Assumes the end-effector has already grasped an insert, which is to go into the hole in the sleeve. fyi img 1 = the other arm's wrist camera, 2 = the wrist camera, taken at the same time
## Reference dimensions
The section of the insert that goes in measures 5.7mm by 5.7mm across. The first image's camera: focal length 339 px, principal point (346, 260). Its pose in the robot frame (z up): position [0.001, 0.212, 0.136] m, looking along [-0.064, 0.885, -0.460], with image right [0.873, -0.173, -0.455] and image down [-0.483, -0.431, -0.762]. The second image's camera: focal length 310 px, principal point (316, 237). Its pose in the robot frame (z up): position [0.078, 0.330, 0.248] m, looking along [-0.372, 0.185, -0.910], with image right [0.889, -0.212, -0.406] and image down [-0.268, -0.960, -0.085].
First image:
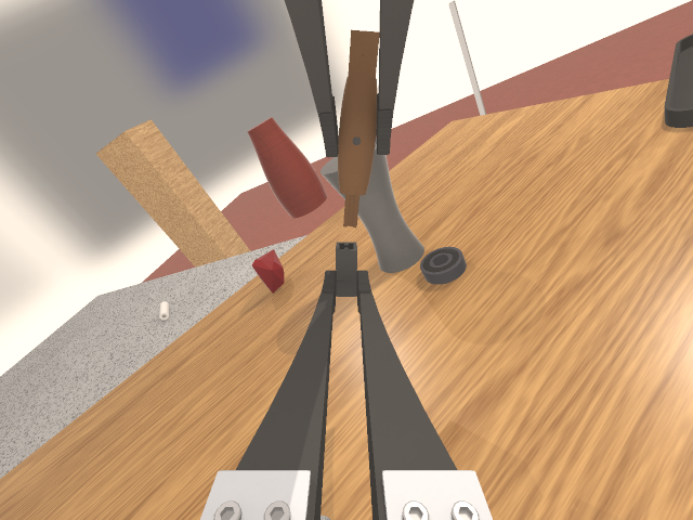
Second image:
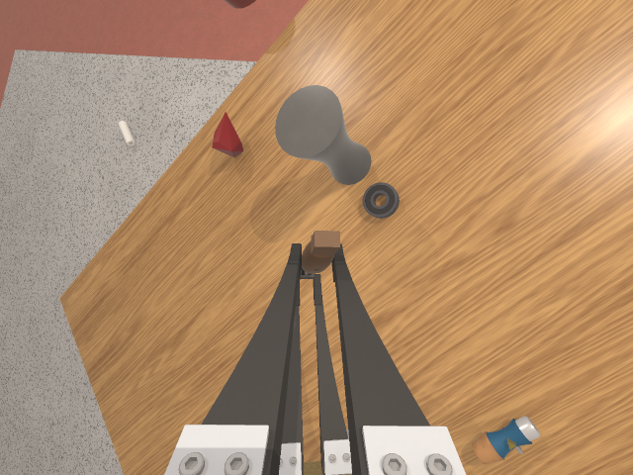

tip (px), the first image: (350, 225)
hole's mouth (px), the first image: (346, 246)
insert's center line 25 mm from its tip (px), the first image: (354, 165)
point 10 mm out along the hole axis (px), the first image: (346, 225)
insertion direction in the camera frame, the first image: [0.00, 0.89, 0.46]
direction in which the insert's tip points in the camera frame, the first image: [-0.07, 0.93, 0.37]
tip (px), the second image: (309, 269)
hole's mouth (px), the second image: (306, 269)
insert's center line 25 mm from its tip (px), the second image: (314, 261)
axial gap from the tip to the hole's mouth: 10.1 mm
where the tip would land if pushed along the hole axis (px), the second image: (309, 271)
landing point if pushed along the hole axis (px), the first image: (350, 246)

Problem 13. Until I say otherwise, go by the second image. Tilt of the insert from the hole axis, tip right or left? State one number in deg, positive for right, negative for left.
-4

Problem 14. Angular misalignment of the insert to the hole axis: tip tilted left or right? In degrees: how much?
4° left

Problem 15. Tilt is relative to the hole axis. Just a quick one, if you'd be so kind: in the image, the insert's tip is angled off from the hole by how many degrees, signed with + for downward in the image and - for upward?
+5°

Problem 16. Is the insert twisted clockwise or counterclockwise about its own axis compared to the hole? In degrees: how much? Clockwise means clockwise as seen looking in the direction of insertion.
3° clockwise

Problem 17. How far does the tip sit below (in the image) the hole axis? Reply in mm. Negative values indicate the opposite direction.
0.8

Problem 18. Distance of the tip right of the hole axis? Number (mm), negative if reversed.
1.7

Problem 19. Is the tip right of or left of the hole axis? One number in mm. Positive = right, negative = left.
1.7

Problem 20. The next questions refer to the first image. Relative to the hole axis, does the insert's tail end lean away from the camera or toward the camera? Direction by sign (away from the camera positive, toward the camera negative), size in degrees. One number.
5
